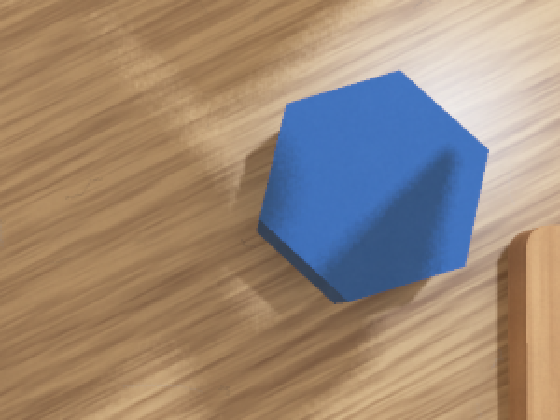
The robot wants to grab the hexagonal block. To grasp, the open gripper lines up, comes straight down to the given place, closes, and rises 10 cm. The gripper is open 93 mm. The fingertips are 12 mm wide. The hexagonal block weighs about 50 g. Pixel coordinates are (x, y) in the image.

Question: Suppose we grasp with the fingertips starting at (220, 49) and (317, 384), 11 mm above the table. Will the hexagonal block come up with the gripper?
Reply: No
